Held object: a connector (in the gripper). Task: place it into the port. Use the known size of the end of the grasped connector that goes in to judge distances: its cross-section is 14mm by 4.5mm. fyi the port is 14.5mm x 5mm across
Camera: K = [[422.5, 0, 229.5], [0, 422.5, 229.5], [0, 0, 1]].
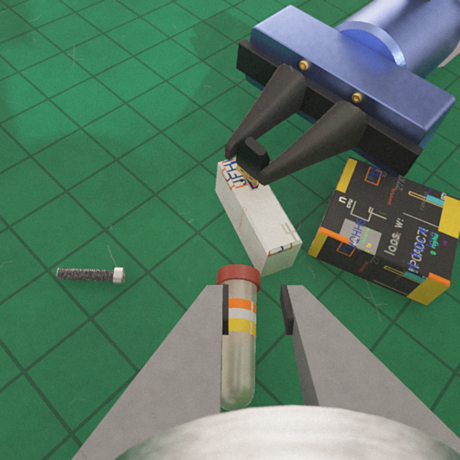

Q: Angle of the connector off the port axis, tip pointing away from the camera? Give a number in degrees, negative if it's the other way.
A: +13.8

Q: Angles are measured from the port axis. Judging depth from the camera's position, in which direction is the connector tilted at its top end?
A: Toward the camera's position

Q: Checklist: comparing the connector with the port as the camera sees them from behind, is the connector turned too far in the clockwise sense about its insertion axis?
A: No

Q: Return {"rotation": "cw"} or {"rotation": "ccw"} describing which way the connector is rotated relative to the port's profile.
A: {"rotation": "ccw"}

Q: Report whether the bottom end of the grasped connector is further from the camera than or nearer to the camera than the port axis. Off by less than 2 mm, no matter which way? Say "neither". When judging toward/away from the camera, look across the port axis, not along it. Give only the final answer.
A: neither
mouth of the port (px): [250, 178]
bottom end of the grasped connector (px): [248, 175]
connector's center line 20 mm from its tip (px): [252, 157]
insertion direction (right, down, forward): [-0.09, 0.53, 0.84]
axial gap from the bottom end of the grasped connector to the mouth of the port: 3 mm
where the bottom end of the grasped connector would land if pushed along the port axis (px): [248, 178]
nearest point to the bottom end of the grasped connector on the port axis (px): [251, 174]
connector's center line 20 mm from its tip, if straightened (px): [253, 148]
